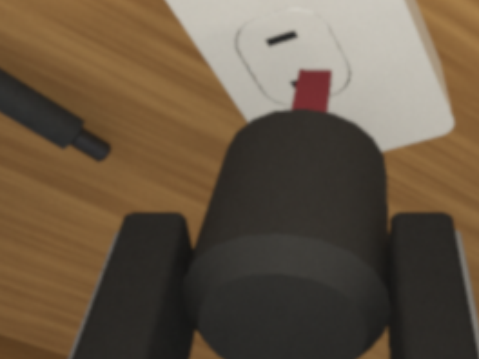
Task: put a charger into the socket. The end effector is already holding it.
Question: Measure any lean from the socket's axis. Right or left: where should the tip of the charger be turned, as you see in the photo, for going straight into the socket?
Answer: left
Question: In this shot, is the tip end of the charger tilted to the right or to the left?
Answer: It's tilted to the right.
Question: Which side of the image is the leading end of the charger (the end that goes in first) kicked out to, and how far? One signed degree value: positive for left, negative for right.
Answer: -3.6°
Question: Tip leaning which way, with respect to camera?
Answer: Away from the camera.
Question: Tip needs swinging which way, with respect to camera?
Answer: Toward the camera.
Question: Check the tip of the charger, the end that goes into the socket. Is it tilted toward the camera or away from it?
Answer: Away from it
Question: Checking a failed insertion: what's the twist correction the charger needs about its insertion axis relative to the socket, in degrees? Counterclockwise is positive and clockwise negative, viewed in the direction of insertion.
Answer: 21.7°
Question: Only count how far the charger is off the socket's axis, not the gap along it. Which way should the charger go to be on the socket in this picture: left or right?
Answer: left
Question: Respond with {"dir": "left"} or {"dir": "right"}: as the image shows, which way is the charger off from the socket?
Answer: {"dir": "right"}
